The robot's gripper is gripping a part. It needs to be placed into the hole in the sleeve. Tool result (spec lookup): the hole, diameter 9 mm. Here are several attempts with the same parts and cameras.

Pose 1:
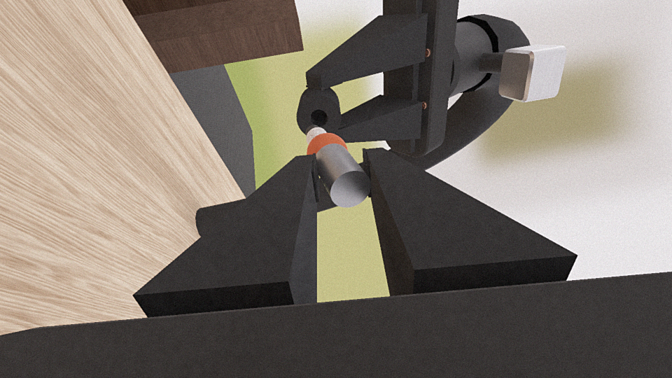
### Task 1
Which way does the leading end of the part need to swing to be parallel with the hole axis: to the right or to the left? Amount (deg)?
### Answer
Right, 16°
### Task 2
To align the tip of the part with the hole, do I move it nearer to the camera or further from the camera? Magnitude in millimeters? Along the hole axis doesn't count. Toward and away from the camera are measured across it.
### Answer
Nearer, 4.0 mm
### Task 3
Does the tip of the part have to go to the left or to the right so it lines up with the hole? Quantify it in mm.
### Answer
Right, 2.5 mm
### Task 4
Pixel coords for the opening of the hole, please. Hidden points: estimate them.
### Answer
(318, 118)

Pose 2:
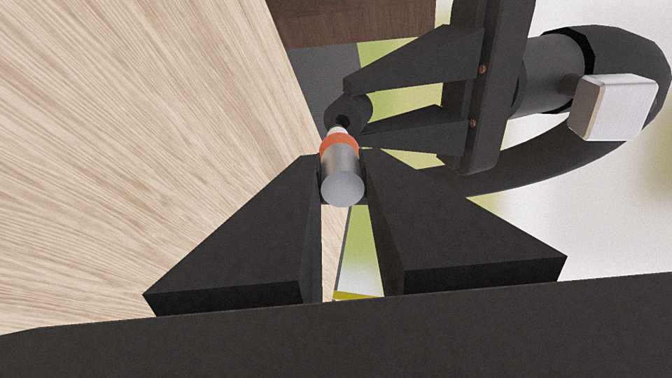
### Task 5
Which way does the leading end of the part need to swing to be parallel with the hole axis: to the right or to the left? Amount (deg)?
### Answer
Right, 23°
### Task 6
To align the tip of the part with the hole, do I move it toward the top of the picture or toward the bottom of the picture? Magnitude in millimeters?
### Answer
Down, 4.1 mm
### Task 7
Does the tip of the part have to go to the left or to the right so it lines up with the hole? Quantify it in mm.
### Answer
Left, 5.0 mm
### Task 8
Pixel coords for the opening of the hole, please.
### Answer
(342, 122)

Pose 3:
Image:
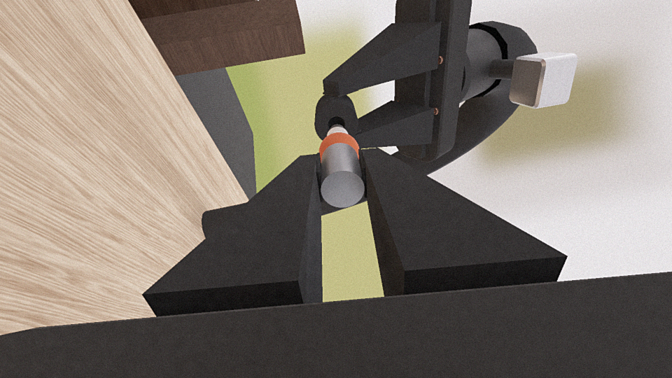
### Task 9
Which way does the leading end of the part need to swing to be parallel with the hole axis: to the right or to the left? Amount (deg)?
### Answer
0°
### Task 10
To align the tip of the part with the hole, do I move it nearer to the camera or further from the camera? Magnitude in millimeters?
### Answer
0.0 mm
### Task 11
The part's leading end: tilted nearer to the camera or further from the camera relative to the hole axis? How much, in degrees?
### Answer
0°
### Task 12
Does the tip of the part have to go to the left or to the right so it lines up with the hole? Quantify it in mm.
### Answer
0.0 mm
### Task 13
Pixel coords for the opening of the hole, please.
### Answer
(336, 124)
